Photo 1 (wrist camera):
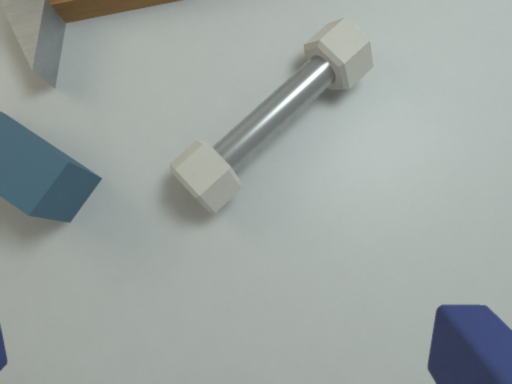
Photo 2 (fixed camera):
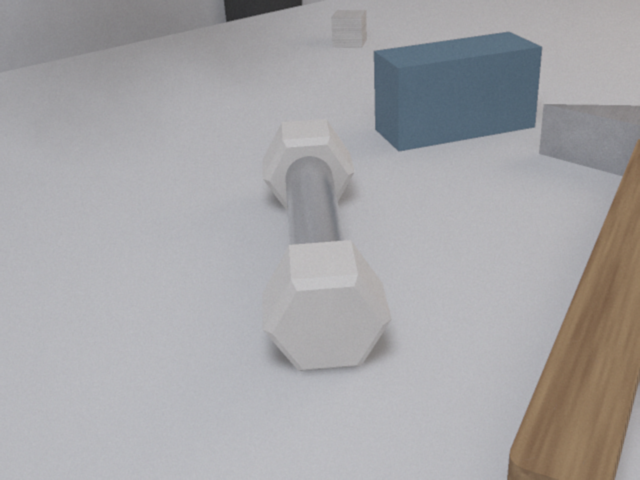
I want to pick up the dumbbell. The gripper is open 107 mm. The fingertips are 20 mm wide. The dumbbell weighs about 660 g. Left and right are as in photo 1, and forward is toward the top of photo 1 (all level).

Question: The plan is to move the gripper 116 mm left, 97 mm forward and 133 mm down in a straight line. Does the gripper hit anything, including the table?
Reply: Yes
